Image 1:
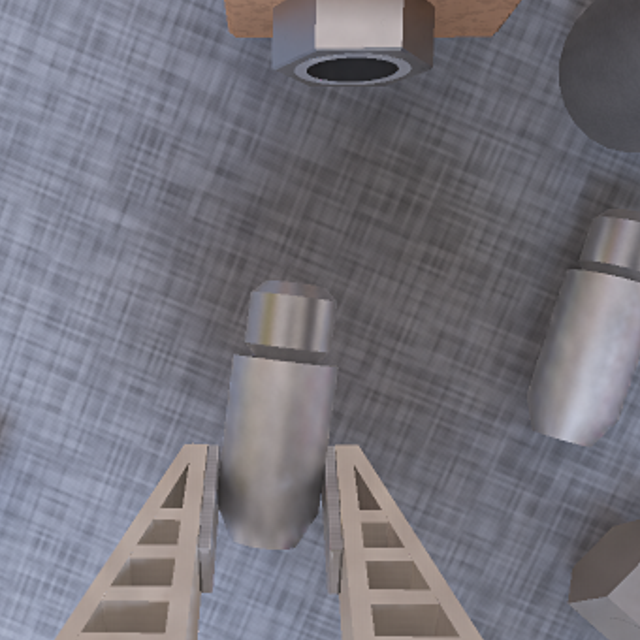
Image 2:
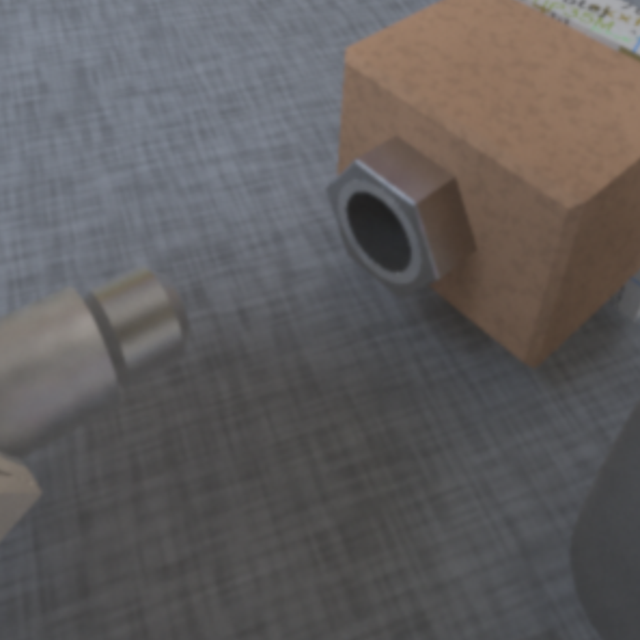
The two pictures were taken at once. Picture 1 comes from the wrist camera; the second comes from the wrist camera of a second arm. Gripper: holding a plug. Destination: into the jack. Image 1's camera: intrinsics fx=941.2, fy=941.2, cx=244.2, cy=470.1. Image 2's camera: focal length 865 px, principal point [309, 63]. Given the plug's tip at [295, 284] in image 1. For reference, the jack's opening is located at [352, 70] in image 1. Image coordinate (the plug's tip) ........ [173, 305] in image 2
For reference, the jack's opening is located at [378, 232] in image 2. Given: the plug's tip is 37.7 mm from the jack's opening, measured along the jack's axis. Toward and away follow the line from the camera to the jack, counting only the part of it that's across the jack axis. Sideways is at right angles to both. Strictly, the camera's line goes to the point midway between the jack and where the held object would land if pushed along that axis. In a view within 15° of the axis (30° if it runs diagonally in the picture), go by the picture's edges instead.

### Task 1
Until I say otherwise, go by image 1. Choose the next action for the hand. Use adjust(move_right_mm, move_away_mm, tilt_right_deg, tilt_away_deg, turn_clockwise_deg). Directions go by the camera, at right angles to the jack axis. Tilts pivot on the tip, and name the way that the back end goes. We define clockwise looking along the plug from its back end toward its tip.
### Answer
adjust(9.6, 1.3, 7, 1, 0)
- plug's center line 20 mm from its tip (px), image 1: [281, 392]
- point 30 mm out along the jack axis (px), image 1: [348, 242]
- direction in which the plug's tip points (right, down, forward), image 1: [0.12, -0.98, -0.14]
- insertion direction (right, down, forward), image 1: [0.00, -0.99, -0.15]
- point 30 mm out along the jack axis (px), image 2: [247, 321]
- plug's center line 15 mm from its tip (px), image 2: [85, 349]
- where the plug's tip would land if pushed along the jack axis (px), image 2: [341, 199]
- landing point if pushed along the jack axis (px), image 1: [298, 69]
